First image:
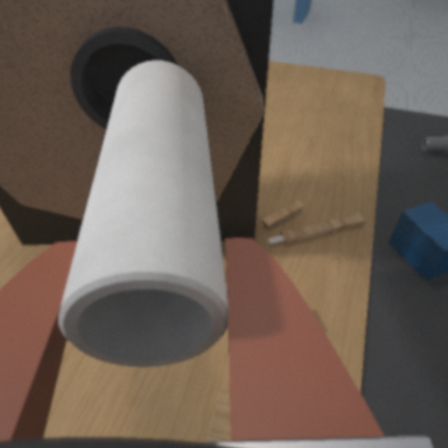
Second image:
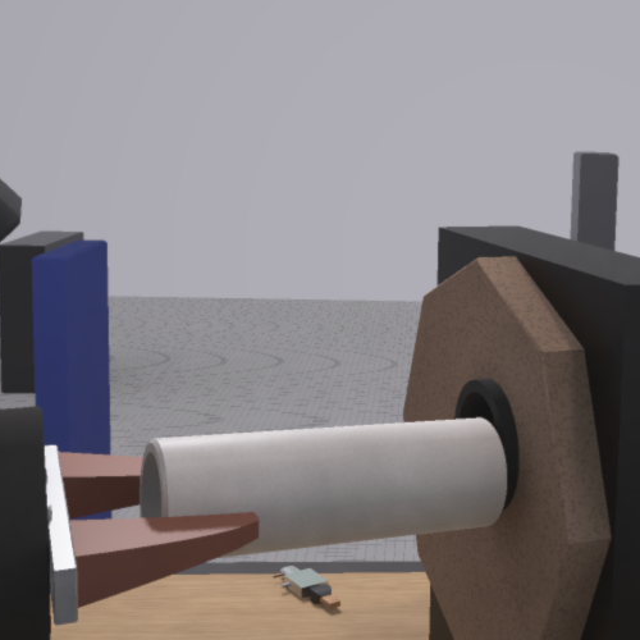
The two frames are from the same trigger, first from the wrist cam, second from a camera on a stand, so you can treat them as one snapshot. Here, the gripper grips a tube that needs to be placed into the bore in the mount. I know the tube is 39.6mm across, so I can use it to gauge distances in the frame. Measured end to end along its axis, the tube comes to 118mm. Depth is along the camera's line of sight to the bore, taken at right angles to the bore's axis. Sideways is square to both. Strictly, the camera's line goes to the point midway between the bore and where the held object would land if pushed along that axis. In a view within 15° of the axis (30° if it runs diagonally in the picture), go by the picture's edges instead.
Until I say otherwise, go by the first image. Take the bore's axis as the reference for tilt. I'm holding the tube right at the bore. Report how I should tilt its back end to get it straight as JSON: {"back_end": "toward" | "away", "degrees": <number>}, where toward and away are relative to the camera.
{"back_end": "away", "degrees": 4}

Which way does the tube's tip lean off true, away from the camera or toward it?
Away

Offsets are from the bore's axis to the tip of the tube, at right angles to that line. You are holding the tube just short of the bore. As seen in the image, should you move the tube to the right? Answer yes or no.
No

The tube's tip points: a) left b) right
a

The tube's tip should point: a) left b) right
b
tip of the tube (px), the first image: (160, 104)
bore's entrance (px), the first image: (127, 90)
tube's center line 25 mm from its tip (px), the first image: (158, 131)
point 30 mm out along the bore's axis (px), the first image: (116, 125)
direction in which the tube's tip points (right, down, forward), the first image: [-0.09, -0.68, 0.73]
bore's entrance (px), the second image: (477, 445)
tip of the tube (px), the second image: (481, 471)
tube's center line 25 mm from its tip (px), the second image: (419, 477)
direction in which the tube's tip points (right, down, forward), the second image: [0.86, 0.02, 0.50]
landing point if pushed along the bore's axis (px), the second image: (492, 470)
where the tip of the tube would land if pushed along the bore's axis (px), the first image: (161, 99)
